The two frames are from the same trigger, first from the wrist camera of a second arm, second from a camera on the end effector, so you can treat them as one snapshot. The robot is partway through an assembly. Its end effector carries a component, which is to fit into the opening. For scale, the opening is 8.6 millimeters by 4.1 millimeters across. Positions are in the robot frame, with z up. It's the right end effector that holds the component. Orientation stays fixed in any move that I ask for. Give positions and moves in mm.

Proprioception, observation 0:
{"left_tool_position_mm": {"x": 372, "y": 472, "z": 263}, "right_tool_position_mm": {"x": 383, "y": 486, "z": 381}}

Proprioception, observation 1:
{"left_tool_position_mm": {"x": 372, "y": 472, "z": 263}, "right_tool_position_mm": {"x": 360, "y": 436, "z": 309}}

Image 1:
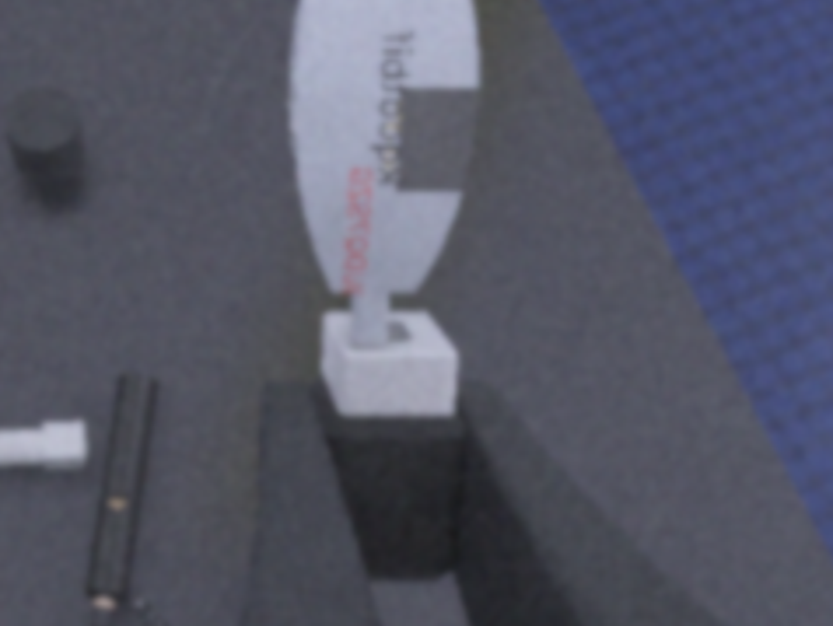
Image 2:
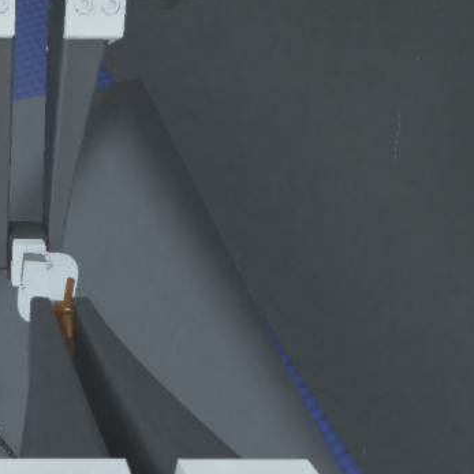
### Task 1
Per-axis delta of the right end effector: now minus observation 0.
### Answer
{"x": -23, "y": -50, "z": -72}
